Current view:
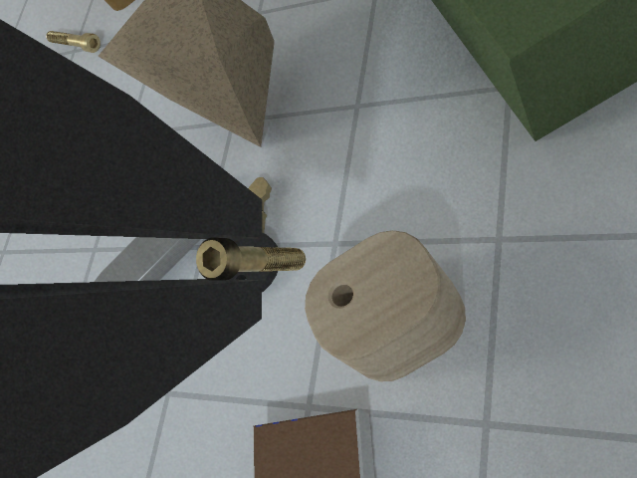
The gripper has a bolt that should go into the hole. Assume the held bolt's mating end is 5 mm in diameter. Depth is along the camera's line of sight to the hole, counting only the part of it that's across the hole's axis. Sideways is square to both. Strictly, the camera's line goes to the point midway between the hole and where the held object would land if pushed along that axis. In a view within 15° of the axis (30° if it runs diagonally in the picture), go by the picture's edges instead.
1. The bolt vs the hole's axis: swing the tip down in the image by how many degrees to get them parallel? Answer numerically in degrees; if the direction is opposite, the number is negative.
+18.7
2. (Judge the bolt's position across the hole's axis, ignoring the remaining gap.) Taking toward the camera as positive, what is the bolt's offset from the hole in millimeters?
-2.6 mm
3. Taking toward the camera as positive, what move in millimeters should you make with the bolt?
2.6 mm
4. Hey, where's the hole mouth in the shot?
(341, 294)
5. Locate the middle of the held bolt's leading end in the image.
(296, 259)
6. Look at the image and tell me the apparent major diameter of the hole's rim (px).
23 px
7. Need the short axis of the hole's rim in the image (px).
20 px
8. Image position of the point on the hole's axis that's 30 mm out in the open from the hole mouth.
(282, 245)
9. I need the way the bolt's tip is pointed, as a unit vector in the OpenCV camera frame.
[0.48, 0.03, 0.88]
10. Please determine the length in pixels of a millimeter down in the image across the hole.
4.2
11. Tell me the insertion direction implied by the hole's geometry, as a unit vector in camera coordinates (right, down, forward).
[0.43, 0.40, 0.81]
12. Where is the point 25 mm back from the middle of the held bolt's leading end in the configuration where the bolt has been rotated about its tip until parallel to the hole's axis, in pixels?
(235, 209)
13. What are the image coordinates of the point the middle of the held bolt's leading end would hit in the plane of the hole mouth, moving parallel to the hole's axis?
(333, 289)
